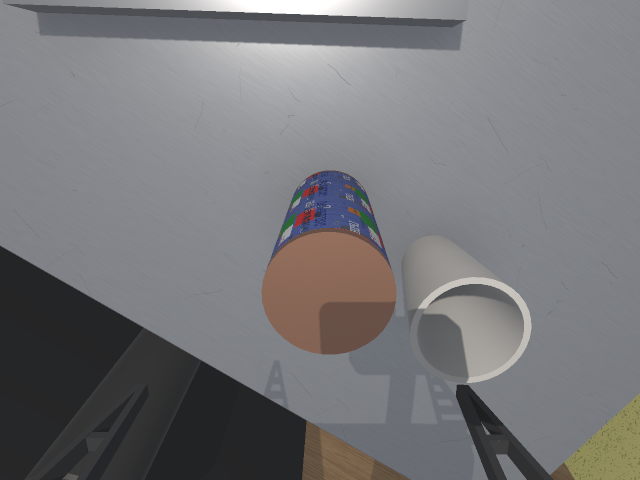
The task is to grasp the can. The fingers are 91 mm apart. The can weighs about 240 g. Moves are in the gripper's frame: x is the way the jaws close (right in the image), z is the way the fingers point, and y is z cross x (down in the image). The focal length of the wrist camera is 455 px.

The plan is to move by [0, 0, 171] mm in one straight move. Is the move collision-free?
No.

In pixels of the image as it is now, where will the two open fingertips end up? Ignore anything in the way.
[248, 225] and [388, 224]

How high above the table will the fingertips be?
13 mm

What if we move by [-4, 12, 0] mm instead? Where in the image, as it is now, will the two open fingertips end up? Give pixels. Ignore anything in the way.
[141, 421] and [440, 422]

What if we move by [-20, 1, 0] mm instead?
[84, 393] and [388, 394]

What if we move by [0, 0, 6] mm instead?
[154, 378] and [451, 378]

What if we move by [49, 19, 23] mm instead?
[315, 394] and [575, 395]

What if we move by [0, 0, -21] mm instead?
[116, 441] and [478, 444]

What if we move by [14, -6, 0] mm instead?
[192, 371] and [507, 371]

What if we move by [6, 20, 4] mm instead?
[178, 434] and [465, 435]
